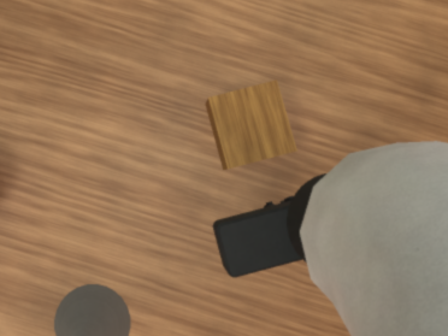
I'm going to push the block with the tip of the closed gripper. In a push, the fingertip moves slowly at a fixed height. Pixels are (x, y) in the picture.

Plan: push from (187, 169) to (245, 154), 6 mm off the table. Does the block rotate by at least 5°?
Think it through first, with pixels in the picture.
In the picture, it goes mostly right.
The center of mass is at (249, 126).
The push's line passes below the center of mass.
Pushing right, below the center of mass, turns it counterclockwise.
Answer: Yes
